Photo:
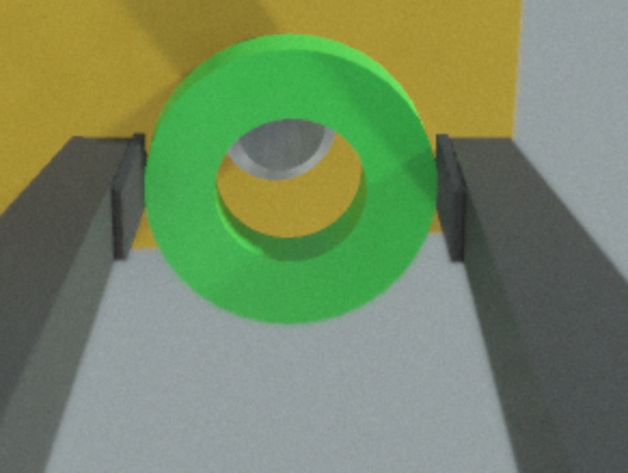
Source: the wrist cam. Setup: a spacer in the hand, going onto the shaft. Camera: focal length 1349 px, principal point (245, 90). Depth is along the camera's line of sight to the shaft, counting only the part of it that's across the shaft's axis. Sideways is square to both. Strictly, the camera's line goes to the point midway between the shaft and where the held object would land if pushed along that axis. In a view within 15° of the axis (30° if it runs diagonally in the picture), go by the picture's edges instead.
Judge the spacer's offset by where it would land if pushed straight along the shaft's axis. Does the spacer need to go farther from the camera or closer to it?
Closer to the camera, by 3.2 mm.
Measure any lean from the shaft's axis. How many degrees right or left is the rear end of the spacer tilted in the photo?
8° left.
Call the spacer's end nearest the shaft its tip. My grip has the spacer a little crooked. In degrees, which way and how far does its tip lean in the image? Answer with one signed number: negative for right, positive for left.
-8°
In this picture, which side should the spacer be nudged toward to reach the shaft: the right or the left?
It should be nudged toward the right.
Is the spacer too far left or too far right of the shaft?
left
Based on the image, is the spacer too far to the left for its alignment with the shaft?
Yes
